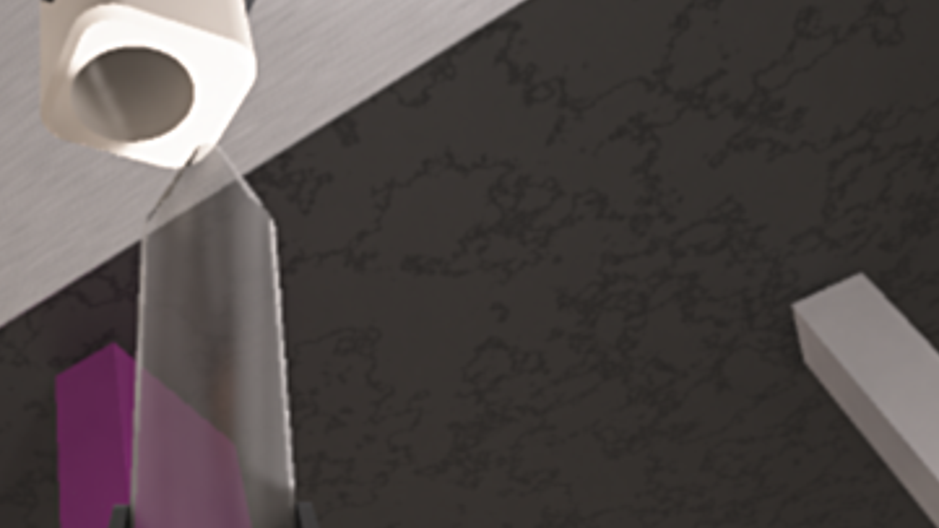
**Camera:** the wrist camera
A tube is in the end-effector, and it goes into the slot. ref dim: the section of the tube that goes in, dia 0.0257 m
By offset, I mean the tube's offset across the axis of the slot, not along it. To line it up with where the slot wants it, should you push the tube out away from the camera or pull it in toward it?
Pull in
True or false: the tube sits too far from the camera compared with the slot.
True
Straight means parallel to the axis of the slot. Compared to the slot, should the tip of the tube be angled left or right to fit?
Left.
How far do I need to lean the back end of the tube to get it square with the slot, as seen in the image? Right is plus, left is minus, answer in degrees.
5°
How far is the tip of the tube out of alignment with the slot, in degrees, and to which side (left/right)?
5 degrees, right
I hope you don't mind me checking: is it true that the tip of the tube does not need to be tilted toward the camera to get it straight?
No
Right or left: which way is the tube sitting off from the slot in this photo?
right
